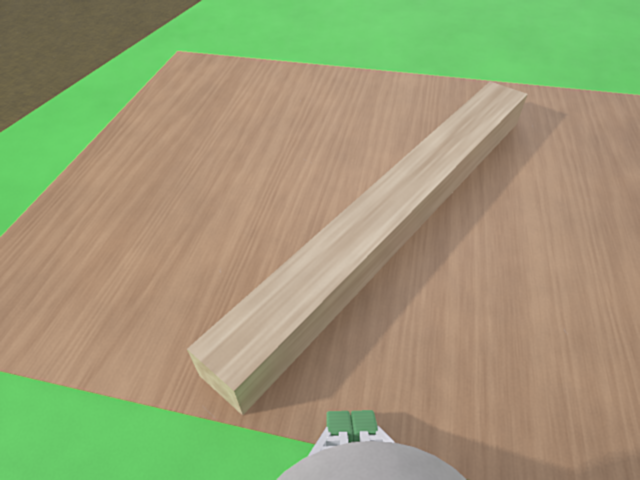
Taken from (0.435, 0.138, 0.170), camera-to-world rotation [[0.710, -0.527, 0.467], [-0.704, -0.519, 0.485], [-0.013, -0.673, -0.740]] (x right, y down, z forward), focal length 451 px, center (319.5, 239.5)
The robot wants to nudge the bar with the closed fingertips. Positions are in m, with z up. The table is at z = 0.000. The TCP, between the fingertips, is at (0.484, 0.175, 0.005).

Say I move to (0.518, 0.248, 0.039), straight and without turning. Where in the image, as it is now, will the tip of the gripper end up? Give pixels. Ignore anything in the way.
(278, 208)

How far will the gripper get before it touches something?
About 0.033 m

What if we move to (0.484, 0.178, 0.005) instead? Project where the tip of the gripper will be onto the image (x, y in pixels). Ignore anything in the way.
(345, 414)

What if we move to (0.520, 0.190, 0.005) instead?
(382, 333)
